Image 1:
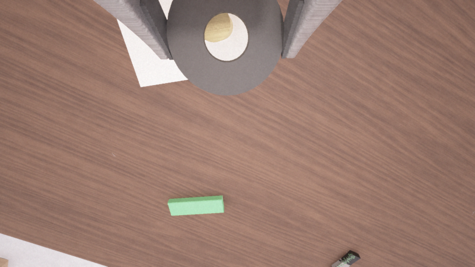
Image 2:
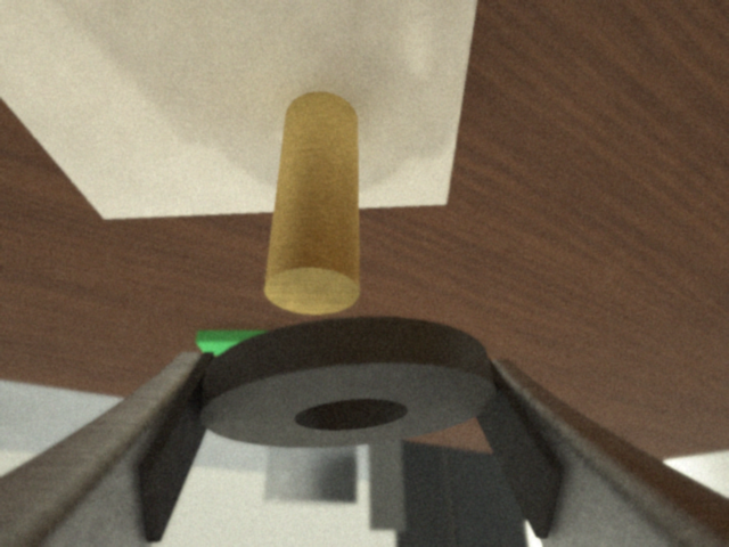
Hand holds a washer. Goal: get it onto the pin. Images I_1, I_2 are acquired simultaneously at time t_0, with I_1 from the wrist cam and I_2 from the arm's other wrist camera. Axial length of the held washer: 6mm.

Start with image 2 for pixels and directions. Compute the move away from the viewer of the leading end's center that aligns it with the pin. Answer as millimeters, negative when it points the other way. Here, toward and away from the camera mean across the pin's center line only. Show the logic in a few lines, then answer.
Leading end at (348, 377), pin at (312, 293)
Gap along the axis ≈ 11.9 mm
Pushed straight on, it lands at (349, 310)
Its miss has a component of 16.2 px away from the viewer
Scale that way ≈ 2.87 px/mm
Offset = 16.2 / 2.87 = 5.6 mm
Answer: -5.6
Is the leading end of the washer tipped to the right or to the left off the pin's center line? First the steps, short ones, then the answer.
Leading end at (348, 377)
10 mm back along its center line: (353, 443)
If it were straight, that would be at (348, 443)
The difference has a component of 5.0 px to the right
At about 6.84 px/mm, that's 5.0 / 6.84 = 0.7 mm
Its tail end leans asin(0.7 / 10) = 4° that way, so its leading end points to the left
Answer: Left
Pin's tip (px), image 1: (213, 23)
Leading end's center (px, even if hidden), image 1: (226, 37)
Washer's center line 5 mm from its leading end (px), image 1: (226, 38)
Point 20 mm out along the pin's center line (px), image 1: (206, 21)
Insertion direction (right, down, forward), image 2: [-0.01, -0.85, 0.53]
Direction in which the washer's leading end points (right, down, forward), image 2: [-0.08, -0.85, 0.52]
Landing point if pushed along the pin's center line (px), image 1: (227, 37)
